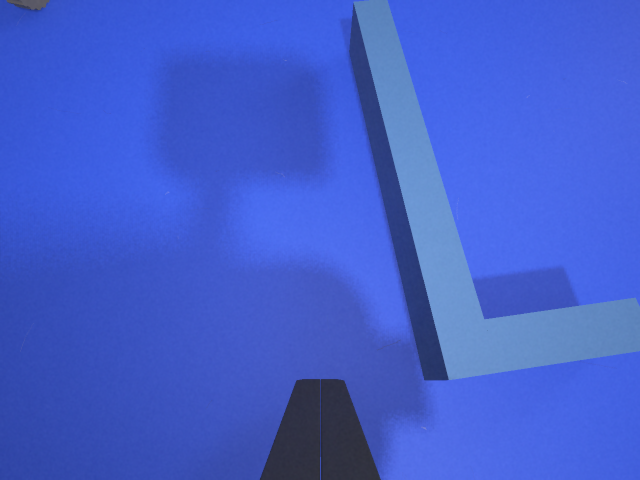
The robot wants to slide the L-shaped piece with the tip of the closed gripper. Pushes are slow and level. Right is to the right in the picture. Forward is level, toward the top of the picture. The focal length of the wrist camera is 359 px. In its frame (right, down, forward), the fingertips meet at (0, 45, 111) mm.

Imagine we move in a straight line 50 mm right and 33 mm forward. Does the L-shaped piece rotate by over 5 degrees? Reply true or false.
true

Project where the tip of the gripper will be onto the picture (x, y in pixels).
(464, 279)

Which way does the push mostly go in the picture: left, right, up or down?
right

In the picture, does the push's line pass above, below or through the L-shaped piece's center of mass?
Below it

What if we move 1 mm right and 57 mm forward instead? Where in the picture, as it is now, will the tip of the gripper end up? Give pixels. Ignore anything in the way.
(322, 217)

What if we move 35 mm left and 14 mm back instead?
(201, 434)

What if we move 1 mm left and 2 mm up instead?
(318, 384)

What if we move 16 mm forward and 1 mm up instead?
(320, 330)
